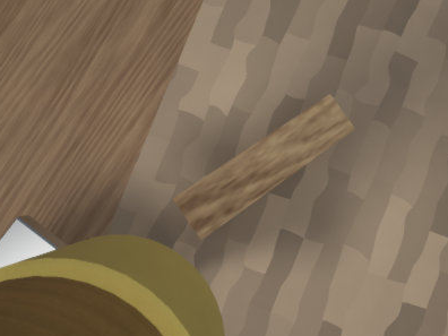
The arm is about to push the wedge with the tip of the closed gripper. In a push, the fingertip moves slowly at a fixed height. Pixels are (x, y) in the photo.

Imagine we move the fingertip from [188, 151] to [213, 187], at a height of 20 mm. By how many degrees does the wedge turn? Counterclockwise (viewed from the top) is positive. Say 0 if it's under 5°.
15
